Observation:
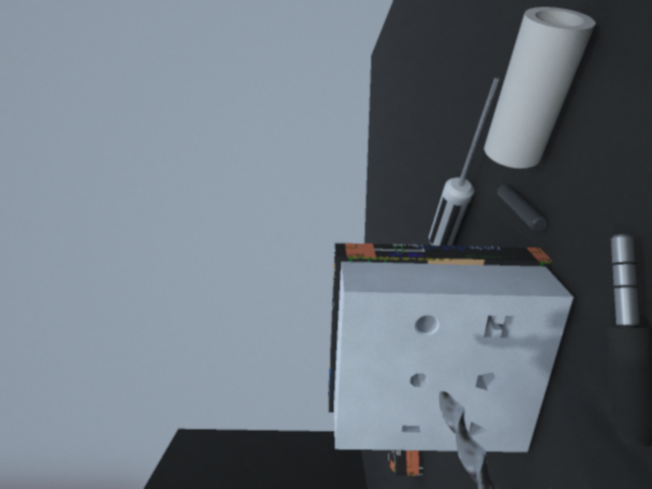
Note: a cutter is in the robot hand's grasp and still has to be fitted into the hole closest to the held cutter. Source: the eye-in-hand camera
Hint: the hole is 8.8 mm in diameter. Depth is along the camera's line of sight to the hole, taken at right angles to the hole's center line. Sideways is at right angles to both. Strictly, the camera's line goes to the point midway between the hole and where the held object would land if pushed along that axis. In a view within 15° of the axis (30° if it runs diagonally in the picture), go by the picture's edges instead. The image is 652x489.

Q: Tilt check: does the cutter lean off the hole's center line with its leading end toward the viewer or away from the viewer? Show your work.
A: If it were straight, the cutter would be seen about 45° from end-on
It's seen about 39° from end-on
Its tail end leans 45 - 39 = 6° toward the viewer, so its leading end points away from the viewer
So: Away
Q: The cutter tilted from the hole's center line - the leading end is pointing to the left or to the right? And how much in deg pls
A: Left, 4°
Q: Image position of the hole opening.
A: [426, 325]
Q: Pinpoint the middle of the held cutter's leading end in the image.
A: [447, 398]
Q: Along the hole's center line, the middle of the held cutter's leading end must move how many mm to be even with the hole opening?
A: 41.5 mm
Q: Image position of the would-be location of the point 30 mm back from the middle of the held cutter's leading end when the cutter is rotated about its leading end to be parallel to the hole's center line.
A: [473, 476]
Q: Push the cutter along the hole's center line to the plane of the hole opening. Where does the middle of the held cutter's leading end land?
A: [422, 326]
